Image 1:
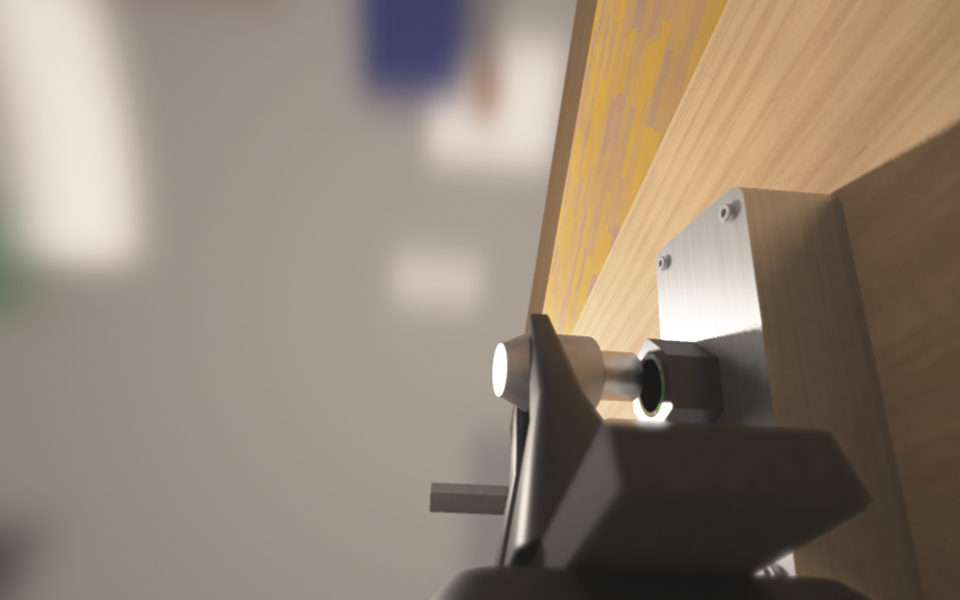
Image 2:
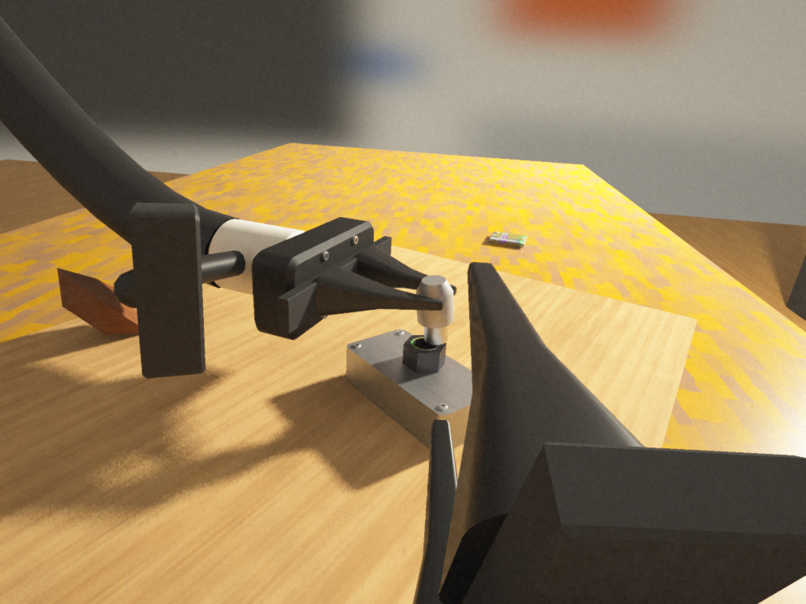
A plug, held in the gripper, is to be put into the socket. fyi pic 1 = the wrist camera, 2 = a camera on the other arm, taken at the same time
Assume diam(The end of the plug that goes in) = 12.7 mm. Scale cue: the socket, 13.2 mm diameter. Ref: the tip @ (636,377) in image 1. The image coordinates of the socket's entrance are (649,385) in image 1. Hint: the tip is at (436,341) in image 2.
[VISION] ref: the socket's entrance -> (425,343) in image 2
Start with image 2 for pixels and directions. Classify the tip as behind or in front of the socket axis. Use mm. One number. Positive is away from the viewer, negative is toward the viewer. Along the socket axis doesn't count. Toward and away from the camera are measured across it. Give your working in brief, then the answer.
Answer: Image 2: tip at (436,341), socket at (425,343)
Image 1: tip at (636,377), socket at (649,385)
Let g be the gap along the axis, d the offset away from image 2's camera, and s the offset to the right in image 2
s ≈ 5.9 mm
In image 2 it looks 1.5 mm out along the axis: 0.89 g + 0.46 d - 0.01 s = 1.5
In image 1 it looks -2.0 mm across the axis (down is positive): 0.8 d - 0.6 s = -2.0
Solving: g = 0.8 mm, d = 1.9 mm
Answer: +1.9
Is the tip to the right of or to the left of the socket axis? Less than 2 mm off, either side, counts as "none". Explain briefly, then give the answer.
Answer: Tip at (436,341), socket at (425,343)
Gap along the axis ≈ 0.8 mm
Pushed straight in, it lands at (436,343)
Its miss has a component of 10.9 px to the right
Scale that way ≈ 1.85 px/mm
Offset = 10.9 / 1.85 = 5.9 mm
Answer: right
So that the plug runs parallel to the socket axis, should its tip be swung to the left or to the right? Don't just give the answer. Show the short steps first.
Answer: Tip at (436,341)
30 mm back along its center line: (434,292)
If it were straight, that would be at (441,290)
The difference has a component of 6.7 px to the left
At about 1.93 px/mm, that's 6.7 / 1.93 = 3.5 mm
Its back end leans asin(3.5 / 30) = 7° that way, so its tip points to the right
Answer: left
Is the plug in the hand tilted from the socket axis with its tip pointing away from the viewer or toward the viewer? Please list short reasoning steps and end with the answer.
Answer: Tip at (436,341)
30 mm back along its center line: (434,292)
If it were straight, that would be at (441,290)
The difference has a component of 1.7 px toward the viewer
At about 0.7 px/mm, that's 1.7 / 0.7 = 2.4 mm
Its back end leans asin(2.4 / 30) = 5° that way, so its tip points away from the viewer
Answer: away
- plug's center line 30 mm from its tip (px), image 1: (526,371)
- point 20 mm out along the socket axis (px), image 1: (569,380)
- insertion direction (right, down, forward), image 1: [1.00, 0.07, 0.05]
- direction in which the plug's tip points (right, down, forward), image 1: [0.98, 0.08, 0.19]
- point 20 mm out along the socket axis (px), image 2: (428,309)
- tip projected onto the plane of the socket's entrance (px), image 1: (639,377)
